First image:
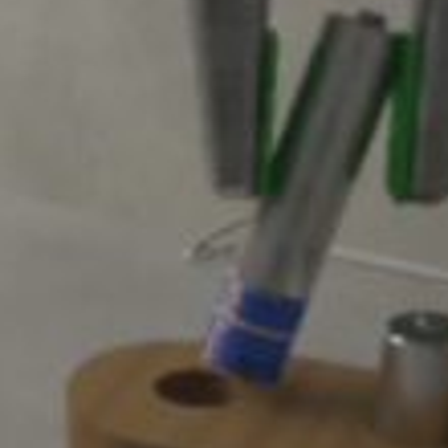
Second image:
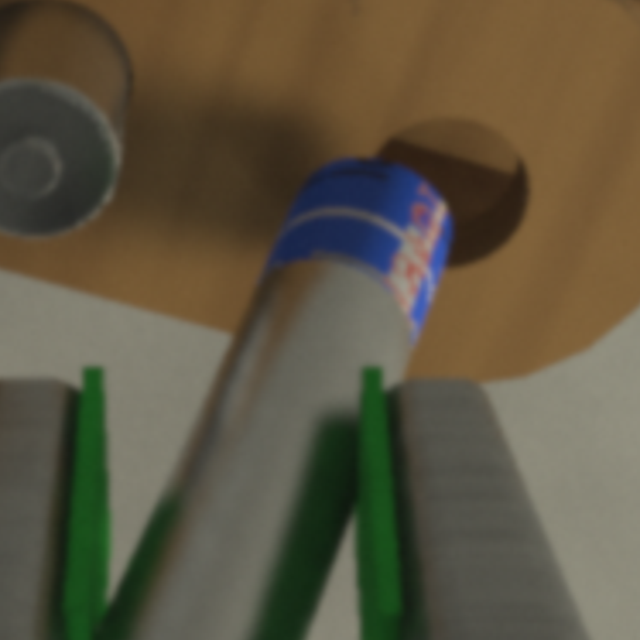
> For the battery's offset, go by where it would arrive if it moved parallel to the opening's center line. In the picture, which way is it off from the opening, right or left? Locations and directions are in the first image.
right
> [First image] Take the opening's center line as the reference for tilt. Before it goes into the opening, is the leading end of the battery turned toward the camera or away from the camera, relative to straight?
toward
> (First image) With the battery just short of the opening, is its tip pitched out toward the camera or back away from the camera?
Out toward the camera
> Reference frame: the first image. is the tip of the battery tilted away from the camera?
no
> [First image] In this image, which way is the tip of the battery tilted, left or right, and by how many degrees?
Left, 16 degrees
